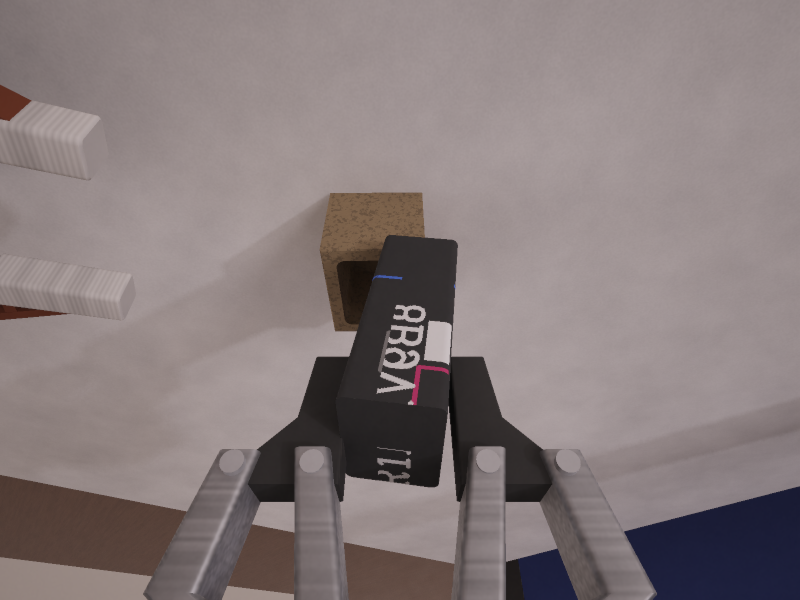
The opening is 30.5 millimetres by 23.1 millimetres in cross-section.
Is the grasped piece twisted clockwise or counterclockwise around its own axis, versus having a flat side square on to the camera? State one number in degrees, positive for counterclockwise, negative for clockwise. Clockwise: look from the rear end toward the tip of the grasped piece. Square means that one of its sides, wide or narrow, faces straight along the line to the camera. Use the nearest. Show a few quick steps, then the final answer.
Across its tip, its midline runs from [385, 274] to [454, 280]
Square to the camera, that would run from [385, 271] to [453, 283]
So it's rolled about 6° counterclockwise
Answer: +6
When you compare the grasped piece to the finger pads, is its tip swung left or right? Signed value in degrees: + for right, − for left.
+8
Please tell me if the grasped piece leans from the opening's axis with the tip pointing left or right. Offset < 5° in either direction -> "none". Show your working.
Tip at [419, 277]
50 mm back along its center line: [396, 413]
If it were straight, that would be at [426, 432]
The difference has a component of 30.4 px left
At about 4.52 px/mm, that's 30.4 / 4.52 = 6.7 mm
Its rear end leans asin(6.7 / 50) = 8° that way, so its tip points right
Answer: Right
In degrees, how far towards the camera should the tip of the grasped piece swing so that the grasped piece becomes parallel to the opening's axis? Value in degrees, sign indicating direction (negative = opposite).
+8
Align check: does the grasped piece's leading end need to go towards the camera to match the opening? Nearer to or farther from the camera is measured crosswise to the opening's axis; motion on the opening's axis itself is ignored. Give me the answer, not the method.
No
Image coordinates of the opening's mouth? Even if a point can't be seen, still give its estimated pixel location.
[375, 295]
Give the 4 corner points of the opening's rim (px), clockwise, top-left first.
[335, 260], [411, 260], [410, 324], [345, 324]
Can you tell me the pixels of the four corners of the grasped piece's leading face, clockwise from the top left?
[384, 234], [458, 240], [450, 316], [386, 309]
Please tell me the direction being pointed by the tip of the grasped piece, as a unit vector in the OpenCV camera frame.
[0.13, -0.63, 0.77]
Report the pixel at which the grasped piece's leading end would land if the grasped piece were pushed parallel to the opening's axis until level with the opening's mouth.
[419, 268]
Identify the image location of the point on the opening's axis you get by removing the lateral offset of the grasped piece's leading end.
[375, 304]
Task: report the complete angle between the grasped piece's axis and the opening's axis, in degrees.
11°
